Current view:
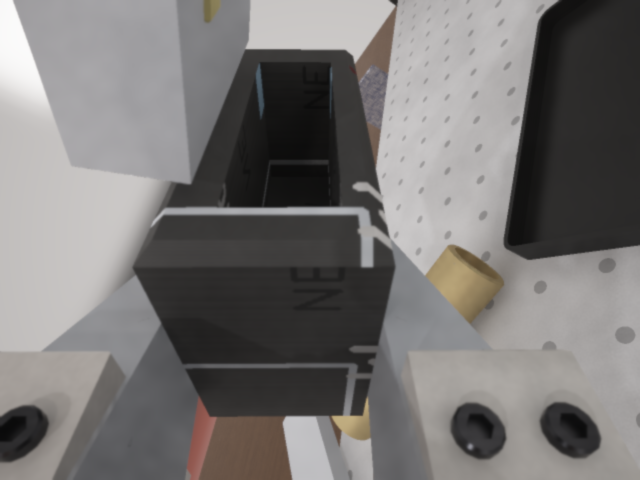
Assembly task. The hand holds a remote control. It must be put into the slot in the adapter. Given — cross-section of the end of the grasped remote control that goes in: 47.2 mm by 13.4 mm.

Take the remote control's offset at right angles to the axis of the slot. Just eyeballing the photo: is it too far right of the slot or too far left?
It's too far left.
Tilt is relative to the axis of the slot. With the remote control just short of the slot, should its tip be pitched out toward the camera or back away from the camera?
Out toward the camera
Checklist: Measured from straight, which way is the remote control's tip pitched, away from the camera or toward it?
The tip is pitched 4.5° away from the camera.
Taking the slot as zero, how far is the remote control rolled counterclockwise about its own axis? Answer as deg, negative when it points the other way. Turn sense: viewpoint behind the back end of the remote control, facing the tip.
-1.2
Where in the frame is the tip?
[185, 86]
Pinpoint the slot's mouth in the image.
[289, 114]
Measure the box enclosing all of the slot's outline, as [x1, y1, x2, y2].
[216, 62, 342, 207]
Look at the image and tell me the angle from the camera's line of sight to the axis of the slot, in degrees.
64.0°
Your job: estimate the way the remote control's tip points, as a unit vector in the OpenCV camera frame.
[-0.18, 0.67, 0.72]
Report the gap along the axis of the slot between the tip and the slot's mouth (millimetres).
4.8 mm
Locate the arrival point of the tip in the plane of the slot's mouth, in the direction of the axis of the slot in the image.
[192, 115]
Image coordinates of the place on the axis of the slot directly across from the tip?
[288, 86]
